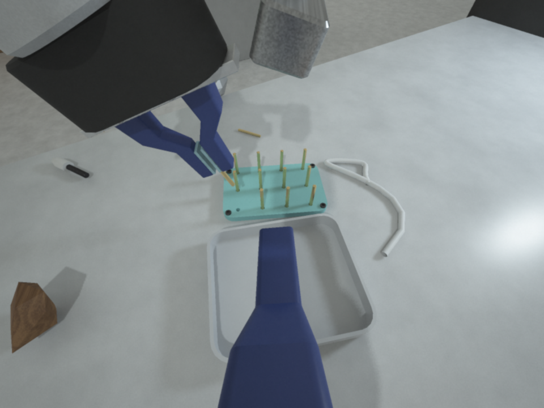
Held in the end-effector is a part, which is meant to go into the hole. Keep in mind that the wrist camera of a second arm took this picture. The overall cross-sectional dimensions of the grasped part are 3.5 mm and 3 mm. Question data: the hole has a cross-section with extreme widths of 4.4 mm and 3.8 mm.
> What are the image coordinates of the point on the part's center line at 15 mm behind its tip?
(224, 174)
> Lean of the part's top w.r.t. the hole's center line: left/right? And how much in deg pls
Left, 21°
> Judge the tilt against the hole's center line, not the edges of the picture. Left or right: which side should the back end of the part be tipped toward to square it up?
Right
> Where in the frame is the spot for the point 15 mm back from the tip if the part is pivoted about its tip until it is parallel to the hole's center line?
(231, 173)
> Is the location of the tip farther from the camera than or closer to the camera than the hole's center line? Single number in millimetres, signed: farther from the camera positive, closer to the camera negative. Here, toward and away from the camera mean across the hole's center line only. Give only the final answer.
1
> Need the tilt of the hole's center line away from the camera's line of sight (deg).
36°
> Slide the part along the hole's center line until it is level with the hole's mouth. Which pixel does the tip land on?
(238, 208)
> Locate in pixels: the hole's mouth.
(238, 209)
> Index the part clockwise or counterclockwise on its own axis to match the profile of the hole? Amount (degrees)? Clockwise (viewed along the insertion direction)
Can't tell exactly from this view: probably between 49° clockwise and 30° counterclockwise. I'd look again from closer, or from another side.
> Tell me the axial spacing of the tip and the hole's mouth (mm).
35 mm
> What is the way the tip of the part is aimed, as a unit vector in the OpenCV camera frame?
[0.37, 0.52, 0.77]
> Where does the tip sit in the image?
(233, 185)
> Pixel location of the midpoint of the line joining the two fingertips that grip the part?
(218, 167)
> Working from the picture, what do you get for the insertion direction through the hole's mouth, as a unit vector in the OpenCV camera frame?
[0.00, 0.59, 0.81]
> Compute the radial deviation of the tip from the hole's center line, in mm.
1 mm
